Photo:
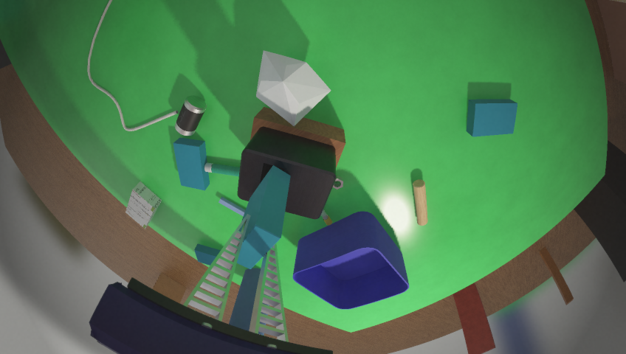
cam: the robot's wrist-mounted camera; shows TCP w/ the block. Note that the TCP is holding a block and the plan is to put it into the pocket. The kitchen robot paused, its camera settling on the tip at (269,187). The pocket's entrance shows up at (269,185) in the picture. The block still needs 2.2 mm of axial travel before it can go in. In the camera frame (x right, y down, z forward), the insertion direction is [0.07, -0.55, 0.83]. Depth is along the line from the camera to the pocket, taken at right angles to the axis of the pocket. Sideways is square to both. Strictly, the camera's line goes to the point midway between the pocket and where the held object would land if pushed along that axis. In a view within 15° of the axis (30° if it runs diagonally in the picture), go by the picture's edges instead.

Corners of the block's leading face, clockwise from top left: (273,165), (289,175), (265,206), (250,197)
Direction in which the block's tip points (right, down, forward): [0.00, -0.52, 0.85]
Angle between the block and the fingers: 0°
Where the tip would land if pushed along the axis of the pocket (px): (269,185)

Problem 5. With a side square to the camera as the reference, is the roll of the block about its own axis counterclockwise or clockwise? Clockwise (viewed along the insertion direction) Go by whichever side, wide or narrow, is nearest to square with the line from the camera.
Clockwise

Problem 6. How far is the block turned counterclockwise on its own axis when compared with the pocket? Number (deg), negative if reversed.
-20

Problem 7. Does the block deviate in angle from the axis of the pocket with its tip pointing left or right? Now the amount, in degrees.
Left, 3°

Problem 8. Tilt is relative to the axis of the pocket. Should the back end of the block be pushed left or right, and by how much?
Left, 3°

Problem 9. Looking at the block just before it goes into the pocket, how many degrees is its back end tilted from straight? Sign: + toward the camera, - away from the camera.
+4°
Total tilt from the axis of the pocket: 5°
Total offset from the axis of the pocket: 0.1 mm
